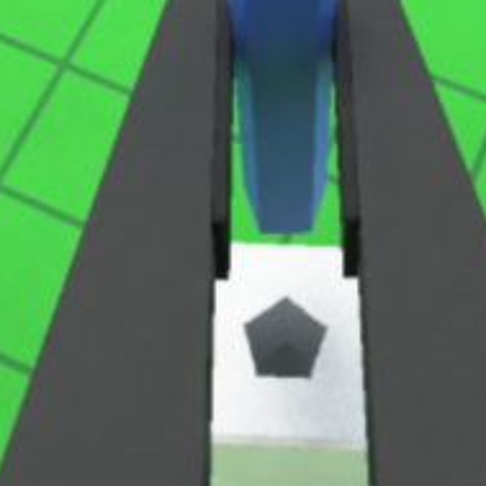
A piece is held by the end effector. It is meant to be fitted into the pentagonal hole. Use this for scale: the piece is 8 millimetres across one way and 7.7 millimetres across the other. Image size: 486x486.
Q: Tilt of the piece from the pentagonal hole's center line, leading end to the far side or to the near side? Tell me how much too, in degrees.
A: 0 degrees

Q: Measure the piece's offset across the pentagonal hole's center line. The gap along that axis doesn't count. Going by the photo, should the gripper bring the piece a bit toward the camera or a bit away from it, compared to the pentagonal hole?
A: A bit toward the camera, 7.4 mm.

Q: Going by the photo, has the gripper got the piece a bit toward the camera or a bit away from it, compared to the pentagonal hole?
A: A bit away from the camera, 7.4 mm.

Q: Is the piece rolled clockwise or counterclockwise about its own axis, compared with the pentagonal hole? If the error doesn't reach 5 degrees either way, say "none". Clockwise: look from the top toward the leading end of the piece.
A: none
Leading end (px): (285, 198)
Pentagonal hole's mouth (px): (284, 340)
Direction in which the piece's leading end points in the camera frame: [0.00, 0.52, 0.85]

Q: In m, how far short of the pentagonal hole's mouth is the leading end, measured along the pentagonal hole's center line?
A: Unclear from nearly end-on: roughly 0.0120 to 0.0300 m. A side view would help.
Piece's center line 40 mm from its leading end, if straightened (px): (282, 13)
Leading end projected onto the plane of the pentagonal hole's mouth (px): (286, 271)
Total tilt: 0 degrees
